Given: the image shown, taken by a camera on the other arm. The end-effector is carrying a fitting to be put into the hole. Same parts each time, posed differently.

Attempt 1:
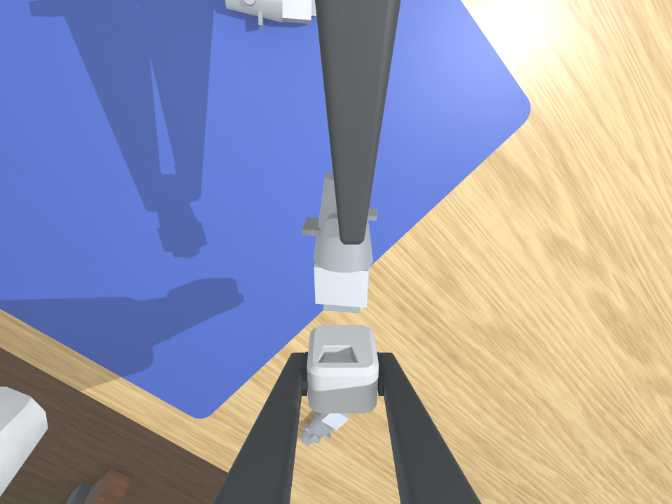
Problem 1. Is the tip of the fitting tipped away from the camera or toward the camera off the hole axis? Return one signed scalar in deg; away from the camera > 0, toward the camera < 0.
7
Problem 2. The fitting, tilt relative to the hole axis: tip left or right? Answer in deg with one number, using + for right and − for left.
0
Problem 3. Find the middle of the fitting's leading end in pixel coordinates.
[342, 305]
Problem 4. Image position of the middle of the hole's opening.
[337, 353]
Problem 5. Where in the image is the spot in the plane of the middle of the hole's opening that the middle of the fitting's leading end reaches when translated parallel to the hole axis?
[342, 353]
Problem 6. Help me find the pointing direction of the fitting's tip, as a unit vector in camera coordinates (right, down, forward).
[0.00, 0.85, 0.52]
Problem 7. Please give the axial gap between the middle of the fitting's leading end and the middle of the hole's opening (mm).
23.5 mm

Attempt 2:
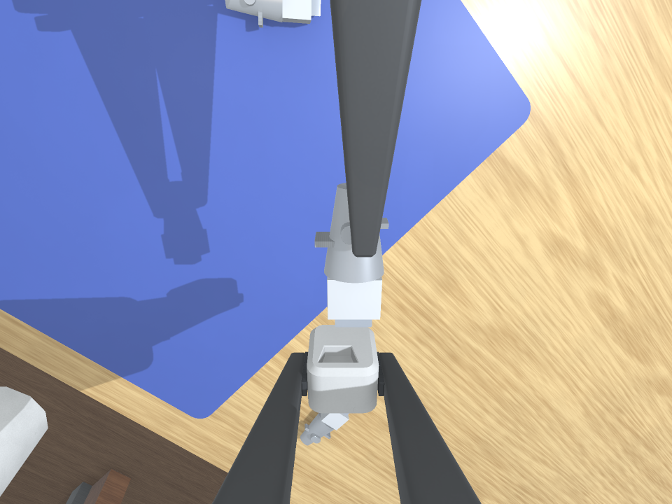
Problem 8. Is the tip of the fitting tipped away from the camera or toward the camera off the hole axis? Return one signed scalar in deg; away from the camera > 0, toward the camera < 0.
0
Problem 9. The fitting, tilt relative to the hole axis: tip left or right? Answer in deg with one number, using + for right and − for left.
0
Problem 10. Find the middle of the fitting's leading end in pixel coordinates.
[353, 321]
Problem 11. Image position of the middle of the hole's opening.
[337, 353]
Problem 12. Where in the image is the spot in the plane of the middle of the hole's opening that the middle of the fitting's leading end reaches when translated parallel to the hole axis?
[352, 361]
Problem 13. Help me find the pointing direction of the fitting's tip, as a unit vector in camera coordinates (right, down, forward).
[0.00, 0.91, 0.41]
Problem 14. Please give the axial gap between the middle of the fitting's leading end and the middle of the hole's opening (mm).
19.3 mm

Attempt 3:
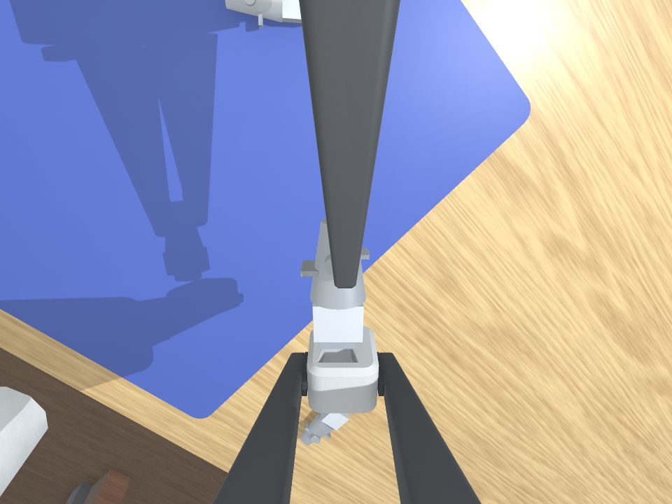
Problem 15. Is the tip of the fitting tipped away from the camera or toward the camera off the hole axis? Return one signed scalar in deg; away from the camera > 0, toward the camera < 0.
0
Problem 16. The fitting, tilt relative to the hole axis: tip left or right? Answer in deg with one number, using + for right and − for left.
0
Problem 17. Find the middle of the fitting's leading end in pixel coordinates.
[337, 342]
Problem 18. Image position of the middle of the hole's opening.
[337, 353]
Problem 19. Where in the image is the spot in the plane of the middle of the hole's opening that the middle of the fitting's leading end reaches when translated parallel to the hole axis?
[337, 353]
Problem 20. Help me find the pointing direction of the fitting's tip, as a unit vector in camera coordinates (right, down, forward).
[0.00, 0.91, 0.41]
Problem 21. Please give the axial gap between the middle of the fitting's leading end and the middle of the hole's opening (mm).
5.7 mm

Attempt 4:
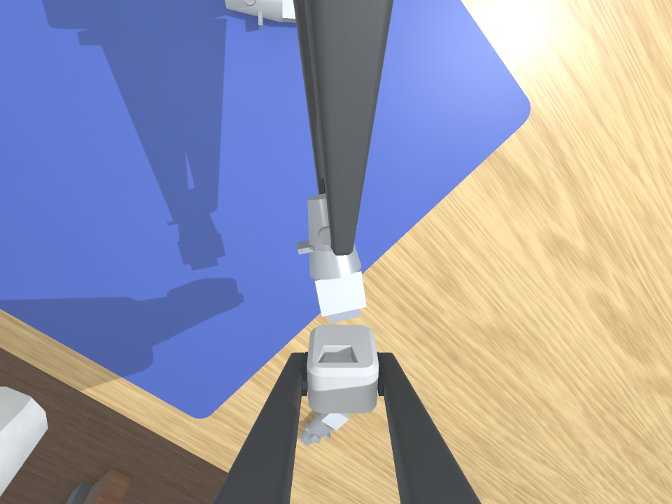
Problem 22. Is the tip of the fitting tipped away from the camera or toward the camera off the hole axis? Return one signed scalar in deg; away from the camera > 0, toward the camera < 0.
-4
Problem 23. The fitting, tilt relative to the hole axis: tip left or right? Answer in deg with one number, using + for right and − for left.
9
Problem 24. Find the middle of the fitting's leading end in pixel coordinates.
[343, 315]
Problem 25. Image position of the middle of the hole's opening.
[337, 353]
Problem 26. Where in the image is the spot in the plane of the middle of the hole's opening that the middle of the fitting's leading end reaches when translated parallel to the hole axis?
[343, 335]
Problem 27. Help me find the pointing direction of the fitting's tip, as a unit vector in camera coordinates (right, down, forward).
[0.16, 0.93, 0.33]
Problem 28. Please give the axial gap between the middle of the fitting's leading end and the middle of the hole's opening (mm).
10.7 mm

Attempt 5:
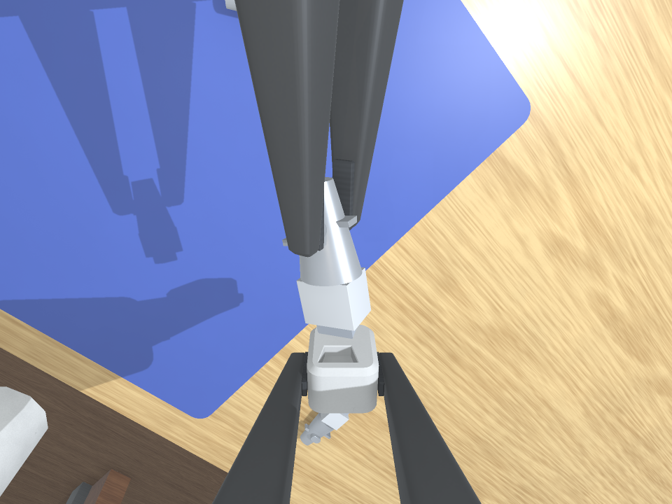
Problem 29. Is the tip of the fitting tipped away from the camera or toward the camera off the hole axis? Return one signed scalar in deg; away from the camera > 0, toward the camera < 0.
-4
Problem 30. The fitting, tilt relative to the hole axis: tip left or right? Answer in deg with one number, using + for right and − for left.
9
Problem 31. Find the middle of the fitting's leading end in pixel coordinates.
[340, 329]
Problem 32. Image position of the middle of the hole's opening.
[337, 353]
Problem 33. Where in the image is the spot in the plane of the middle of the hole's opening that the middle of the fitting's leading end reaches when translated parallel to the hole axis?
[340, 381]
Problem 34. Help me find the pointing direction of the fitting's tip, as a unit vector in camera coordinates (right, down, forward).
[0.16, 0.93, 0.34]
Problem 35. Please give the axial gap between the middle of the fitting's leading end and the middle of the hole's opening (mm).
23.6 mm

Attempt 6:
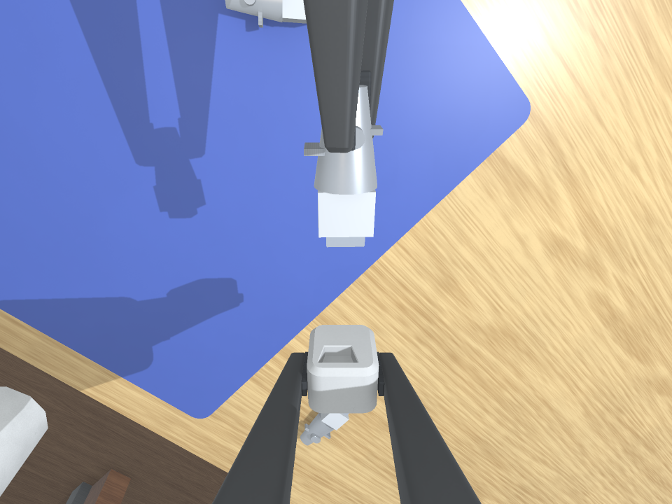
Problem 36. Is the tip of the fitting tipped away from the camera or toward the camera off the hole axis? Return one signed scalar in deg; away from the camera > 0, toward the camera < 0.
4
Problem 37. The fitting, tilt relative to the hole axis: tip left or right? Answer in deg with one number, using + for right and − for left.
0
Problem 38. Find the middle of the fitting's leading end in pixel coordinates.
[344, 242]
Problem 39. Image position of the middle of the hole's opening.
[337, 353]
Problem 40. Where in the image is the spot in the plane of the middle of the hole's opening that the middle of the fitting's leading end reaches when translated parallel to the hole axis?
[343, 350]
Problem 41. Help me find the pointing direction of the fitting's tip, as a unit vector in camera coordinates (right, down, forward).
[0.00, 0.88, 0.48]
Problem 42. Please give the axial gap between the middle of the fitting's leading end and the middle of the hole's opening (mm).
49.3 mm

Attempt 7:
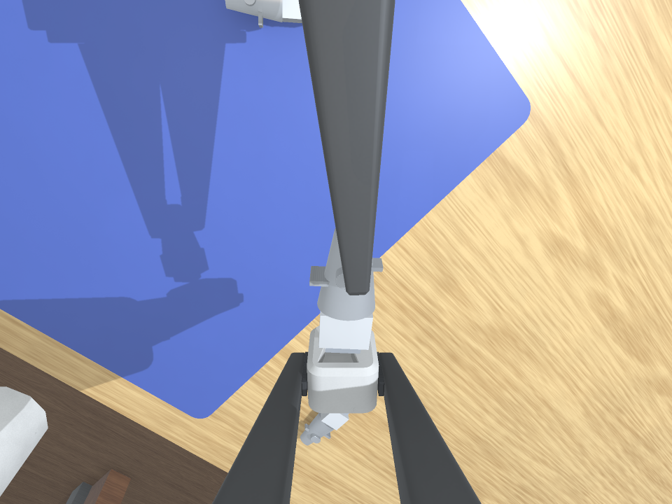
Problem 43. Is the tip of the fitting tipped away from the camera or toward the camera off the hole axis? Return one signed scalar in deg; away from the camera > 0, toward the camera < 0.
8
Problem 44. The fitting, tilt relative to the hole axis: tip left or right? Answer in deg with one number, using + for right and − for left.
-3
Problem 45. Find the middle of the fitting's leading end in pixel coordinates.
[342, 345]
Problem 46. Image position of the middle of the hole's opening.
[337, 353]
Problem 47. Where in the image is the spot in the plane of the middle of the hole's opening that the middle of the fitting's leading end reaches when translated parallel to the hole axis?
[342, 358]
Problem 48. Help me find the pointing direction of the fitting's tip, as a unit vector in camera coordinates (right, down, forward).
[-0.05, 0.84, 0.54]
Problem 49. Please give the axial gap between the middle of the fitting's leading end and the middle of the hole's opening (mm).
6.3 mm

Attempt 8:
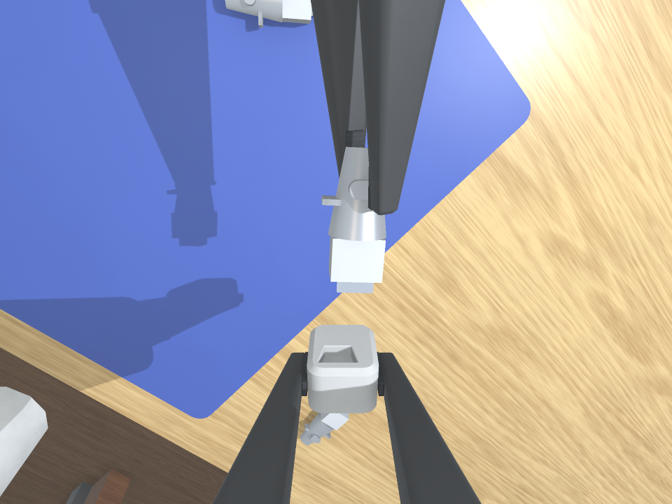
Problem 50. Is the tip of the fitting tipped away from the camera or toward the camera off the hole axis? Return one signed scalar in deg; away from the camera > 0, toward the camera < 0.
-8
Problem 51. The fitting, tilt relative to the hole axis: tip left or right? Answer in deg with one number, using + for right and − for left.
-3
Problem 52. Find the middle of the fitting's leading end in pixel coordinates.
[353, 289]
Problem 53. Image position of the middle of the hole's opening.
[337, 353]
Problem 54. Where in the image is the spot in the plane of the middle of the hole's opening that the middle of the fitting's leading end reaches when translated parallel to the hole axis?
[352, 351]
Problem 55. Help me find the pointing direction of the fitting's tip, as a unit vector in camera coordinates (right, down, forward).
[-0.05, 0.96, 0.28]
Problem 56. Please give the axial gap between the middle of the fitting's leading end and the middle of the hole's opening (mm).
29.9 mm
